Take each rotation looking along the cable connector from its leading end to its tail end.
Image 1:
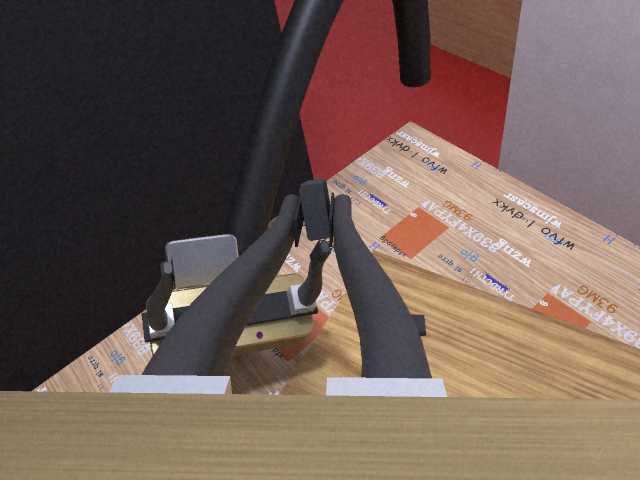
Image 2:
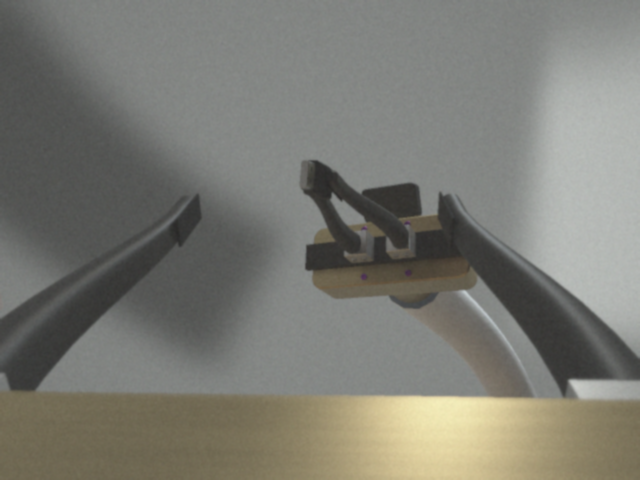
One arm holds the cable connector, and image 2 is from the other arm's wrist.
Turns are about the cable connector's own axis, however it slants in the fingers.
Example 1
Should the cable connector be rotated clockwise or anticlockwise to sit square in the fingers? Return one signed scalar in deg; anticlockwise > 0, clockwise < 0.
8.9

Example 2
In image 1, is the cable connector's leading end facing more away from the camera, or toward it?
away
